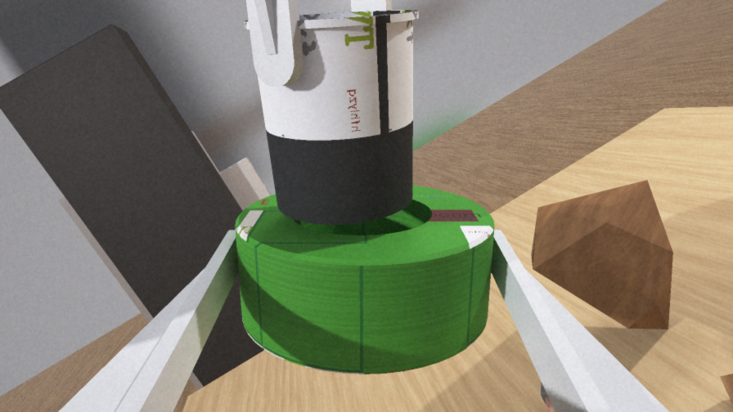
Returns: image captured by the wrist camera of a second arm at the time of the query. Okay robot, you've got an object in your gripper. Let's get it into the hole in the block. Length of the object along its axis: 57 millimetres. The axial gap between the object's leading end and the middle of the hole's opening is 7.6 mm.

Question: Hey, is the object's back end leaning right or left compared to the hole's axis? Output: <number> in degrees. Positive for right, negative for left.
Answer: -3.2

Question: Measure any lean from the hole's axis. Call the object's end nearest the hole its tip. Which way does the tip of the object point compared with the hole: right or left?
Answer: Right

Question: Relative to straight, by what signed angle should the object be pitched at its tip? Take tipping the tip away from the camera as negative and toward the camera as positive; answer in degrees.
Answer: +5.3°

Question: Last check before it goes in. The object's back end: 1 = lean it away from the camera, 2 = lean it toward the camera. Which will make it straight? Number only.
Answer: 1

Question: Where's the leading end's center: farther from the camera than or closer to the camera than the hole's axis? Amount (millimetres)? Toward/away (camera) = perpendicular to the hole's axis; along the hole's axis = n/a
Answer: Closer, 8.4 mm

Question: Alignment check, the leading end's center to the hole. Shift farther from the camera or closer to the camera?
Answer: Farther

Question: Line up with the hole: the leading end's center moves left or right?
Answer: Right

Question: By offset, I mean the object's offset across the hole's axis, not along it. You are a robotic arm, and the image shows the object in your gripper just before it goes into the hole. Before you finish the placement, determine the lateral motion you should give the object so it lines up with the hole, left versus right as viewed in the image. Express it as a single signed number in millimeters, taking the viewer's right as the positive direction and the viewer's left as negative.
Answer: +5.5 mm

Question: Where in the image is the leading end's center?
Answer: (345, 197)

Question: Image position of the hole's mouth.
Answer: (361, 211)

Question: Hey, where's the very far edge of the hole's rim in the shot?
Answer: (360, 192)

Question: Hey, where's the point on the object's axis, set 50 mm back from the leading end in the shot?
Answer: (333, 39)

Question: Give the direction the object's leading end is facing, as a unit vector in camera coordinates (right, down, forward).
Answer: [0.05, 0.93, 0.37]

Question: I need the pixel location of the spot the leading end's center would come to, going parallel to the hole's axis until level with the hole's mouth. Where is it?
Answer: (345, 218)

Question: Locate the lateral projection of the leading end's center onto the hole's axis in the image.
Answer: (361, 190)
